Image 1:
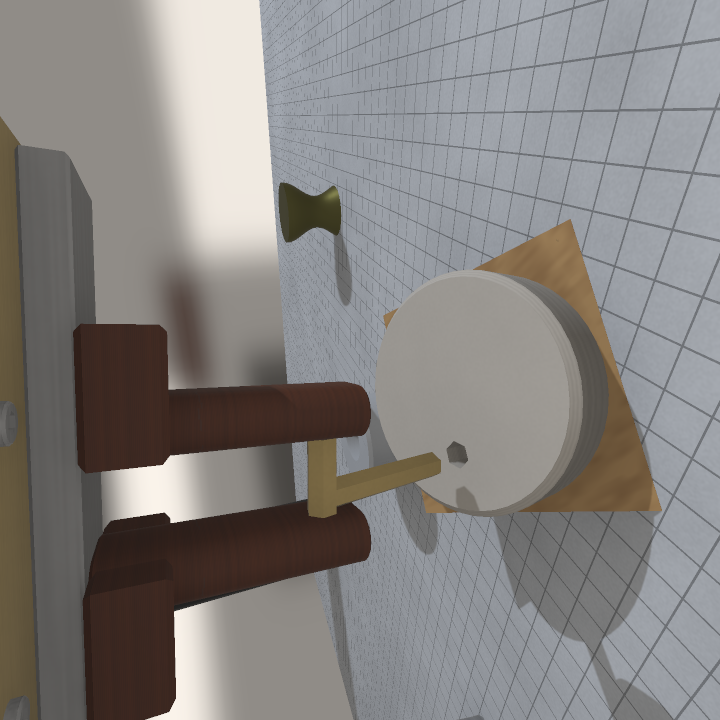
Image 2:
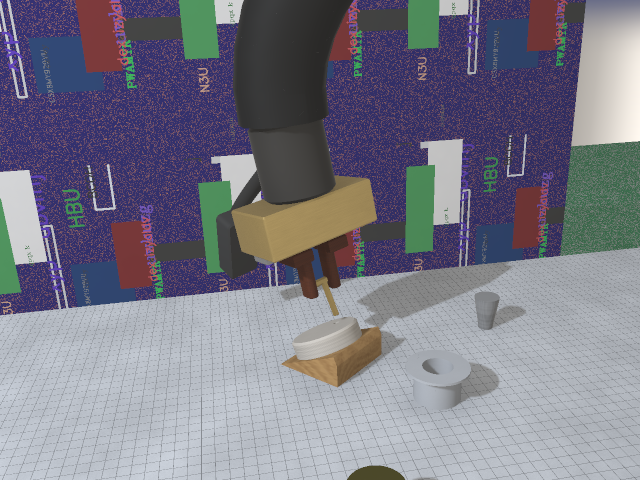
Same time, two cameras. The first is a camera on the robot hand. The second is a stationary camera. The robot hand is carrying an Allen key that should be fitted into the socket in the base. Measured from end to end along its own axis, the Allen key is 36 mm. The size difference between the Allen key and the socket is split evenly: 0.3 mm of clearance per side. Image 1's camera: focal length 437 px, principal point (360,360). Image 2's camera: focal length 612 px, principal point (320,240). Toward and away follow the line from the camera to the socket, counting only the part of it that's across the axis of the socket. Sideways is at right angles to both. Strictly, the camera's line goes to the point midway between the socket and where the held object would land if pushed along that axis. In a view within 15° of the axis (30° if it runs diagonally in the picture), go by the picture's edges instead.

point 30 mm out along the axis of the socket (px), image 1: (366,480)
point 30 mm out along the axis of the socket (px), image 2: (324,291)
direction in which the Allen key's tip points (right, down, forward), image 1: [0.76, -0.03, 0.65]
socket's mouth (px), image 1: (457,454)
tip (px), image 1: (433,463)
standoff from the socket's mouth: 6.7 mm
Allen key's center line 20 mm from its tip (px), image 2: (328,294)

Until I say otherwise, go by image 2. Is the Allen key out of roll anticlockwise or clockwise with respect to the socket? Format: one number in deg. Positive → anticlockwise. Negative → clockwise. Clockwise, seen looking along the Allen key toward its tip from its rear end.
-17

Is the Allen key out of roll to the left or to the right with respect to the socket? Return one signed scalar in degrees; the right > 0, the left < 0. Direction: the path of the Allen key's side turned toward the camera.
-17
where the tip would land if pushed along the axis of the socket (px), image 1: (450,459)

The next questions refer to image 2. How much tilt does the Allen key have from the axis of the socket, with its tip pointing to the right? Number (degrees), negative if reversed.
0
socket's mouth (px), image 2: (336,322)

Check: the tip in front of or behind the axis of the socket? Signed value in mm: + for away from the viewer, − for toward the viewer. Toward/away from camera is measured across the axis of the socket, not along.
-1.1

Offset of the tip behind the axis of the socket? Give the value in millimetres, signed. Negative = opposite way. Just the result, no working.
-1.1
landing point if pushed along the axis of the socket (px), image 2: (339,321)
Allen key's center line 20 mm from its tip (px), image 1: (372,481)
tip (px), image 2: (336,315)
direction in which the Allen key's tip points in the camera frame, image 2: [0.36, 0.93, 0.06]
